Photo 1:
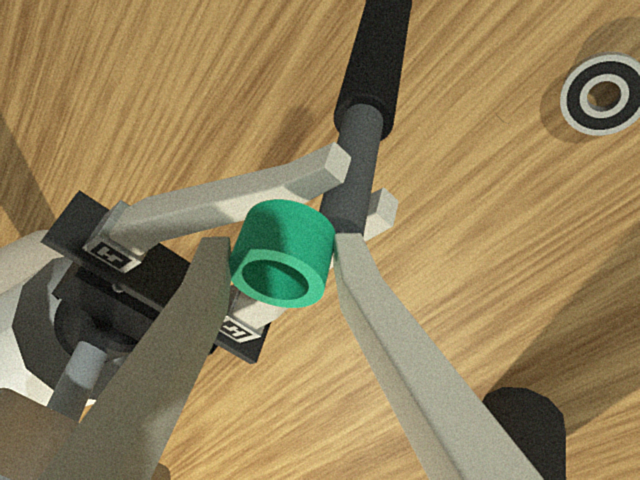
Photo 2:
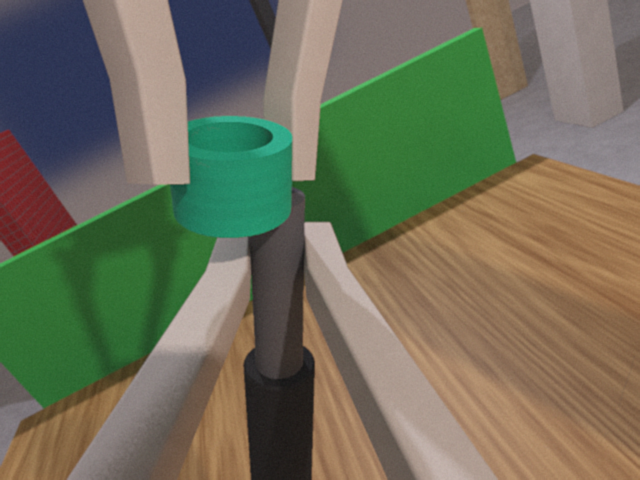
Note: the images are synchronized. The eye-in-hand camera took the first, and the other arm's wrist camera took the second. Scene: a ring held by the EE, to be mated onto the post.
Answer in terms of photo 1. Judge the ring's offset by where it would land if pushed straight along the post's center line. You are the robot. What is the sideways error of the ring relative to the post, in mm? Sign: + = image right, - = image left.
-11.4 mm
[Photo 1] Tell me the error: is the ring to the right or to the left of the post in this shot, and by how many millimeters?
To the left, 11.4 millimeters
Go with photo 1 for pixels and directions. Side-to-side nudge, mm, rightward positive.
11.4 mm
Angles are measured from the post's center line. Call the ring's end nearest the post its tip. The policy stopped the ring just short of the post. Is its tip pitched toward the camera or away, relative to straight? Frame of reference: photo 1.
Its tip is pitched toward the camera.
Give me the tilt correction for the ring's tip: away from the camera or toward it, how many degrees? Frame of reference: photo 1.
Away from the camera, 3°
